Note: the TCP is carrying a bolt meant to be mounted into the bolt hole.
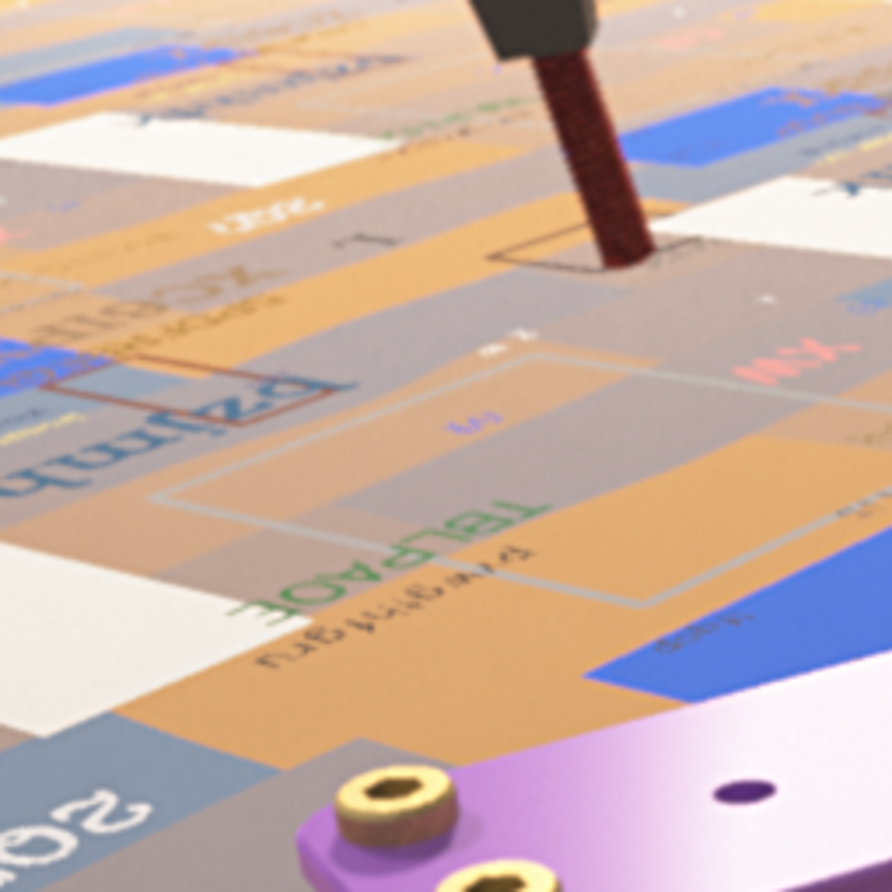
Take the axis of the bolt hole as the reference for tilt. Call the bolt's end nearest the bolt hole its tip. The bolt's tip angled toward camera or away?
away

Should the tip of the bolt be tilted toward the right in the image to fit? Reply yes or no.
no

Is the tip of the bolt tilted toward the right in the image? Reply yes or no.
yes

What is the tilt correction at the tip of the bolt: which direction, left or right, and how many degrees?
Left, 12°

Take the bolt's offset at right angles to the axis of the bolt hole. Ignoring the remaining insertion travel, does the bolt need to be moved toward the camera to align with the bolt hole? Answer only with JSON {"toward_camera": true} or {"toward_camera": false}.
{"toward_camera": false}

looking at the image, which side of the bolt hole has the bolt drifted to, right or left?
left

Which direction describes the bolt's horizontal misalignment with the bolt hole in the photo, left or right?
Left
